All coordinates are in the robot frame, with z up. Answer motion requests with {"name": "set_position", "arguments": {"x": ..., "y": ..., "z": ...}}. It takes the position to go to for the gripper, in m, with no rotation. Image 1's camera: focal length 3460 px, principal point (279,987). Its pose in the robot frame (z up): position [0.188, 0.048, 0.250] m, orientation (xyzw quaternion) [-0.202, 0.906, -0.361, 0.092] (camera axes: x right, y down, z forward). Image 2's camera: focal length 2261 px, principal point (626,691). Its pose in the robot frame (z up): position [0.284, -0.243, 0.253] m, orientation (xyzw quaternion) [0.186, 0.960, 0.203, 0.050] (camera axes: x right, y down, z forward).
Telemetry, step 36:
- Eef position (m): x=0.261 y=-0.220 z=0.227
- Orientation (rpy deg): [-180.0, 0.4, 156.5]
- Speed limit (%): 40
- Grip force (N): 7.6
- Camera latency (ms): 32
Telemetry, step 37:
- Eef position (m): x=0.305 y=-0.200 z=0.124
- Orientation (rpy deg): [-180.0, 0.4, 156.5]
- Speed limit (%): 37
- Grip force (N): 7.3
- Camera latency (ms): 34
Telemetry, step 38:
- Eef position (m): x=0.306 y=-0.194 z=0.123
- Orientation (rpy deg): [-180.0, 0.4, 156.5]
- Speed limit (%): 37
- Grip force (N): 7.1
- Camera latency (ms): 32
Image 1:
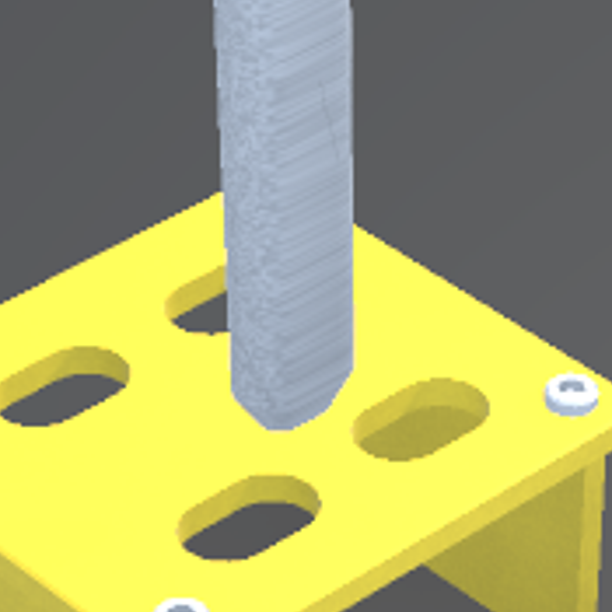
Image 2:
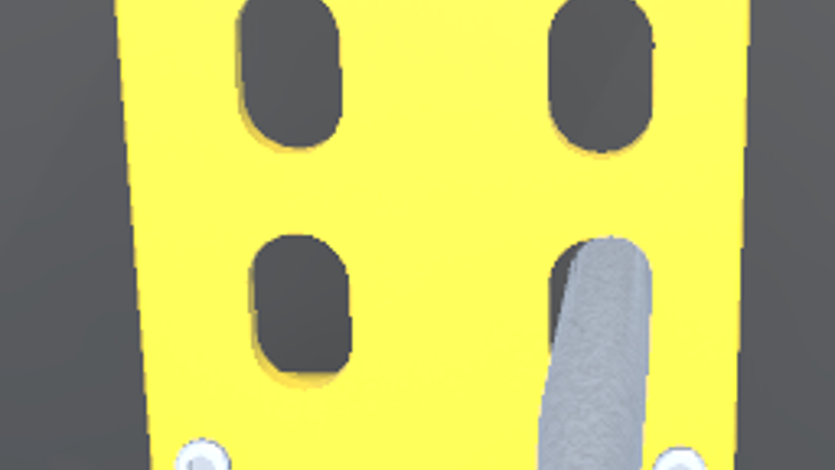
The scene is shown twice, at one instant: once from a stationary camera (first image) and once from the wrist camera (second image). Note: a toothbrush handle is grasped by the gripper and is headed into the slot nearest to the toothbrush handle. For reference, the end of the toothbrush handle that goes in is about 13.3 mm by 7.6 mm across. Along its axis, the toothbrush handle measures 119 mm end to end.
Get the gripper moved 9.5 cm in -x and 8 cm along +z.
{"name": "set_position", "arguments": {"x": 0.211, "y": -0.194, "z": 0.203}}
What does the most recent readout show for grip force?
7.1 N
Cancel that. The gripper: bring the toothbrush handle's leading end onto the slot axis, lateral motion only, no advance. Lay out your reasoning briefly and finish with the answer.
Now at x=0.306 y=-0.194 z=0.123
Move by x=0.003 y=0.004 z=0.000
x: 0.306 + 0.003 = 0.309
y: -0.194 + 0.004 = -0.190
z: 0.123 + 0.000 = 0.123
Answer: {"name": "set_position", "arguments": {"x": 0.309, "y": -0.190, "z": 0.123}}
